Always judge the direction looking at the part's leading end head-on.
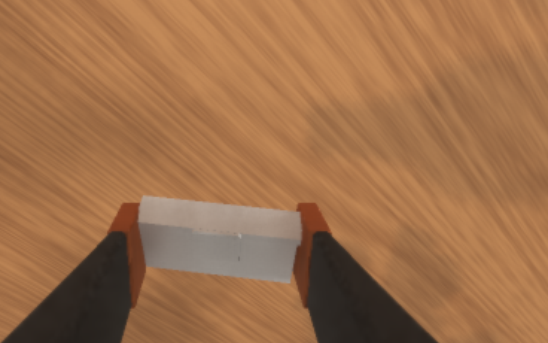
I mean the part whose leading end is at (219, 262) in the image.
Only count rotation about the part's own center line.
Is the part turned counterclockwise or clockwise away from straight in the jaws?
counterclockwise
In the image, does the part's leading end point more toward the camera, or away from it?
away
